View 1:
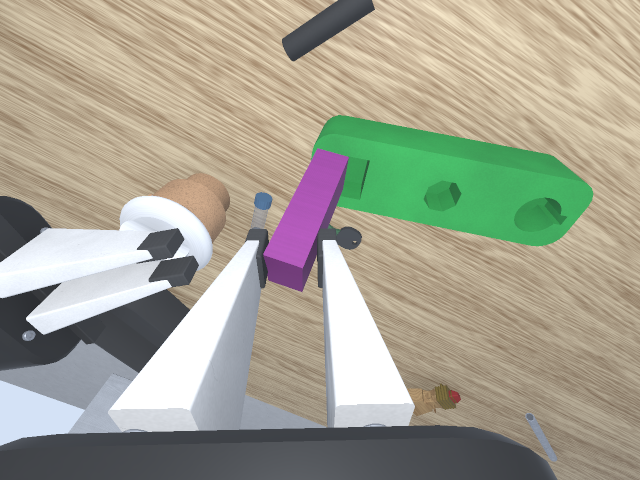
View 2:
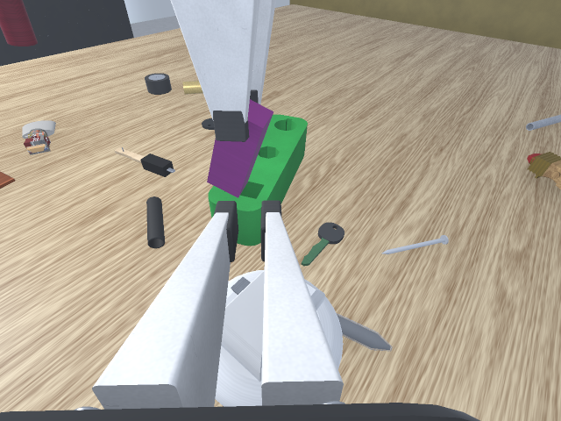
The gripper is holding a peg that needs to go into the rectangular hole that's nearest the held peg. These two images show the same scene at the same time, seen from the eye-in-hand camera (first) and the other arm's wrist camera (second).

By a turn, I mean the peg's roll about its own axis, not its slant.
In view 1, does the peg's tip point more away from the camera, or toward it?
Away
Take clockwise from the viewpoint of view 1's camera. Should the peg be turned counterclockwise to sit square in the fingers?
Yes
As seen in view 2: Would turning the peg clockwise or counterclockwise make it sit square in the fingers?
Counterclockwise
